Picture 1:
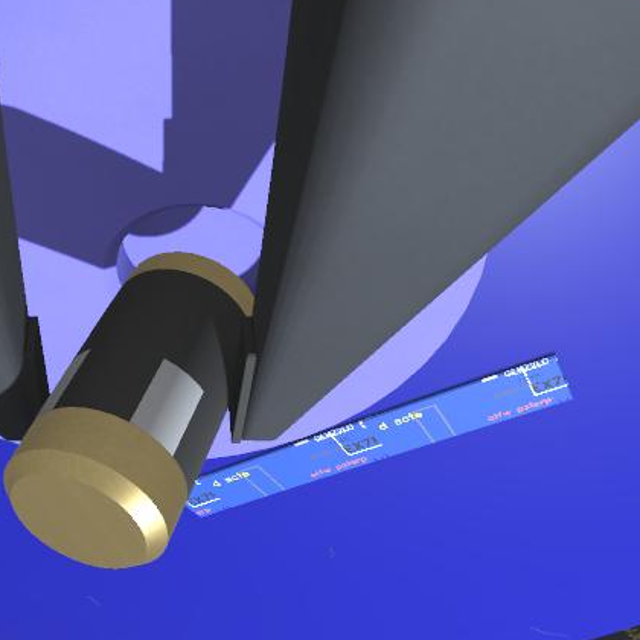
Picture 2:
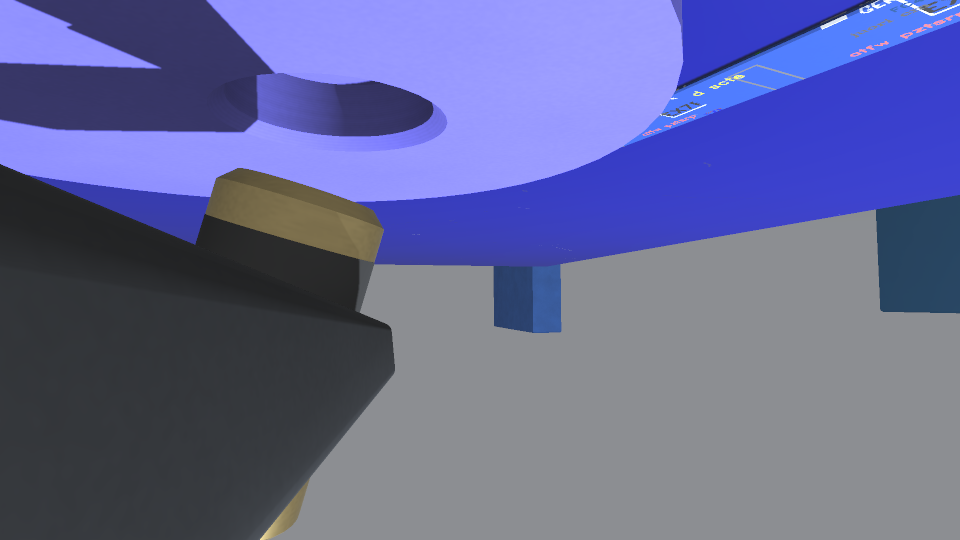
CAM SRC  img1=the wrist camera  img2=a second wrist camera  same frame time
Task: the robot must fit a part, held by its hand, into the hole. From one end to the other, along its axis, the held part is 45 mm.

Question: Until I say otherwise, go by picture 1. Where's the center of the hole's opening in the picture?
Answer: [198, 279]
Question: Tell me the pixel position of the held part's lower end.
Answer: [196, 303]
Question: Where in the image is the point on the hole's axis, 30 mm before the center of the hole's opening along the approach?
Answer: [188, 416]
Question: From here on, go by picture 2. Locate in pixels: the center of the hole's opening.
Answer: [333, 120]
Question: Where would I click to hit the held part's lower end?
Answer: [308, 191]
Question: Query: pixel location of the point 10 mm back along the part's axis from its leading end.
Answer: [286, 262]
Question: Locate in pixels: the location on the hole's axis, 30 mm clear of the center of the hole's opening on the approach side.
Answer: [331, 329]
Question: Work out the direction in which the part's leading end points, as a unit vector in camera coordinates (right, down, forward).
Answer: [0.28, -0.96, 0.02]
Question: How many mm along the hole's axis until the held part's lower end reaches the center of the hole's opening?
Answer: 11 mm
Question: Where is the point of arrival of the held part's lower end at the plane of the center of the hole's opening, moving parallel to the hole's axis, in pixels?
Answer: [309, 109]
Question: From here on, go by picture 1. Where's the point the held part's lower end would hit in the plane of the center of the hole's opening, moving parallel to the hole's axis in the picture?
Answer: [199, 257]
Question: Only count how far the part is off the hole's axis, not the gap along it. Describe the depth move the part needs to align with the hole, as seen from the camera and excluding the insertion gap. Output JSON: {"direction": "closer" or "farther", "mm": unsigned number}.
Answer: {"direction": "farther", "mm": 5}
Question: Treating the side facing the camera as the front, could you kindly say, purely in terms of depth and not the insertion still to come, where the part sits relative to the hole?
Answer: In front of it
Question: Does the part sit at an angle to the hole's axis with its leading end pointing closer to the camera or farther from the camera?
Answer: Farther
